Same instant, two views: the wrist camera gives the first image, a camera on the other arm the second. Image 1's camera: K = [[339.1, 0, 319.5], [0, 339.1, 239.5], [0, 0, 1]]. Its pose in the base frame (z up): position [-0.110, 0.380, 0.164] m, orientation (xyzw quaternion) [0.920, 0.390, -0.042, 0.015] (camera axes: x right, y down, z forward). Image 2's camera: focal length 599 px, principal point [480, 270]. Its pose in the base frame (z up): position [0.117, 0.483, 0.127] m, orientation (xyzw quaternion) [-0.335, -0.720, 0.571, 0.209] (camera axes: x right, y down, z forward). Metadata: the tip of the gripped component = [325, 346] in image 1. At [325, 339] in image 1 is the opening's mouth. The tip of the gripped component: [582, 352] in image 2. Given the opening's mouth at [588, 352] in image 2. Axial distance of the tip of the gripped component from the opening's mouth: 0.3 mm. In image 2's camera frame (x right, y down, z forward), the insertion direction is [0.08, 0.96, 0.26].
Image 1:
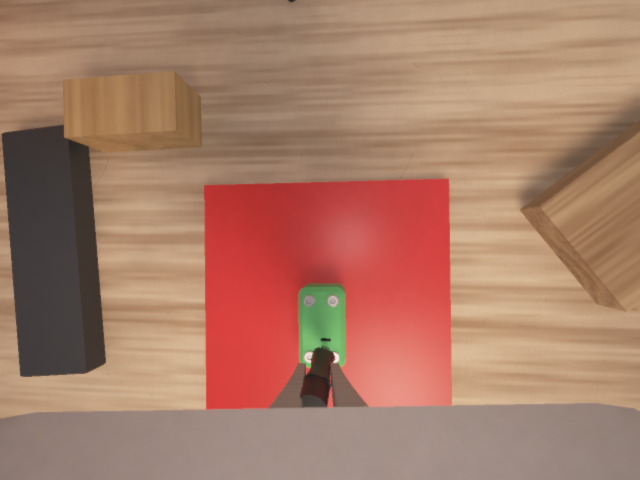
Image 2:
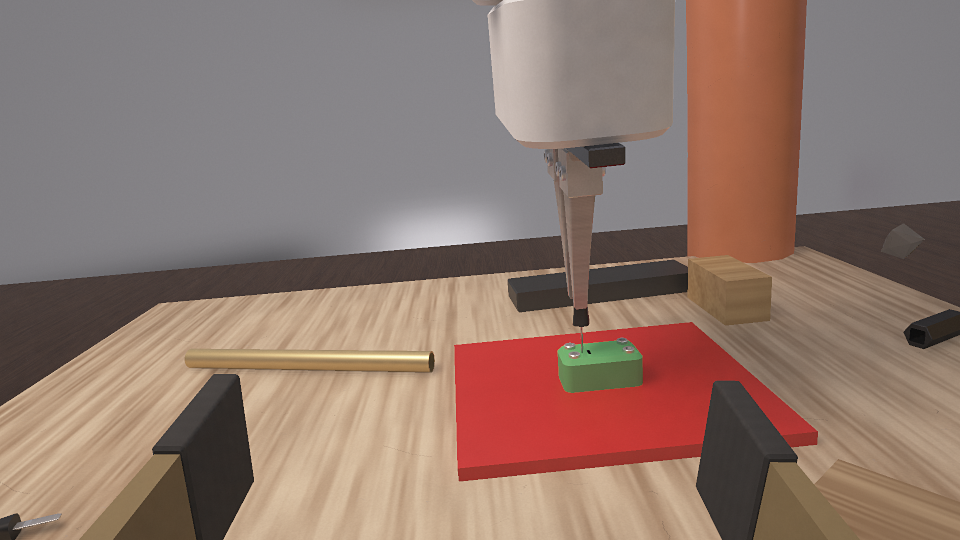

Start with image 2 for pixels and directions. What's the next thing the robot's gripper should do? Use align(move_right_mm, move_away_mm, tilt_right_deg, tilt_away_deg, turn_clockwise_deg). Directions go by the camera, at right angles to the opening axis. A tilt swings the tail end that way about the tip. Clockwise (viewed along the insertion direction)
align(2.8, 0.5, 0, 0, -17)
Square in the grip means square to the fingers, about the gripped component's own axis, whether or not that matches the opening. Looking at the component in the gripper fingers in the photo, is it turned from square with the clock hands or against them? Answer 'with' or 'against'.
with
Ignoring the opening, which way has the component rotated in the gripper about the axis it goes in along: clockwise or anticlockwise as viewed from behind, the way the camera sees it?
clockwise
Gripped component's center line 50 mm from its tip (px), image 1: [312, 402]
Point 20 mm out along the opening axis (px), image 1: [321, 355]
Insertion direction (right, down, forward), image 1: [0.09, 0.00, 1.00]
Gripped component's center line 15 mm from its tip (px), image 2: [581, 319]
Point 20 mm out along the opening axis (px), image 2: [587, 308]
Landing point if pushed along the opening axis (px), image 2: [582, 352]
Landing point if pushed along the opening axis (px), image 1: [325, 346]
